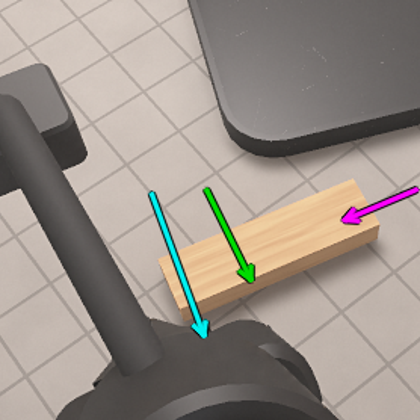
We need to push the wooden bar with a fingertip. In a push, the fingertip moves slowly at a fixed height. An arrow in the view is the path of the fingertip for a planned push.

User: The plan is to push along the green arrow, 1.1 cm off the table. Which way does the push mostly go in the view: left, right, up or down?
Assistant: down

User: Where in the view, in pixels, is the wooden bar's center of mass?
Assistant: (270, 248)

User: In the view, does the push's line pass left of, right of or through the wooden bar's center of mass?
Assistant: Left of it

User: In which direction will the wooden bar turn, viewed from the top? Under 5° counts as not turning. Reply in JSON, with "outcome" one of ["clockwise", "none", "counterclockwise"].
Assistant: {"outcome": "counterclockwise"}
